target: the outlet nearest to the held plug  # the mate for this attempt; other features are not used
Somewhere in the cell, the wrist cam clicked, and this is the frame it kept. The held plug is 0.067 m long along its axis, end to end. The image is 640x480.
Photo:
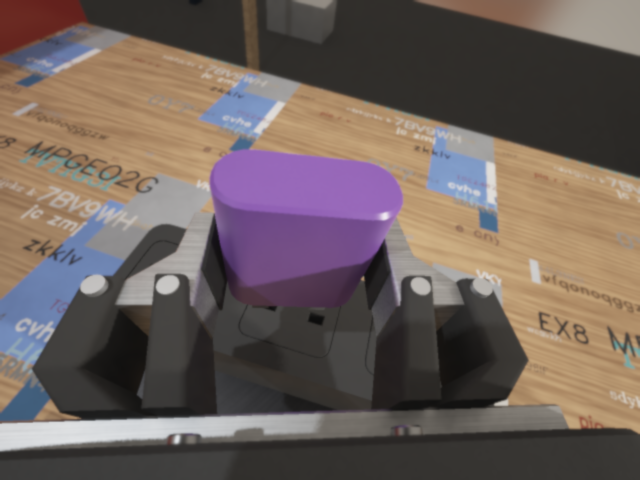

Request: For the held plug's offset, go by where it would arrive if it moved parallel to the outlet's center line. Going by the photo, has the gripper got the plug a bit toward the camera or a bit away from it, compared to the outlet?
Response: A bit toward the camera, 4.6 mm.

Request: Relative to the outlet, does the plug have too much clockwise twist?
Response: No.

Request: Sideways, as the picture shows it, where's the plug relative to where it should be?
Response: Too far left

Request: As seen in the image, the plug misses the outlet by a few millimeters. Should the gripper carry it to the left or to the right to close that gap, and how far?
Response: To the right, 1.9 mm

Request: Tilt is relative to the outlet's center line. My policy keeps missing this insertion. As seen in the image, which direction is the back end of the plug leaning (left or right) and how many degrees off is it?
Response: Right, 3 degrees
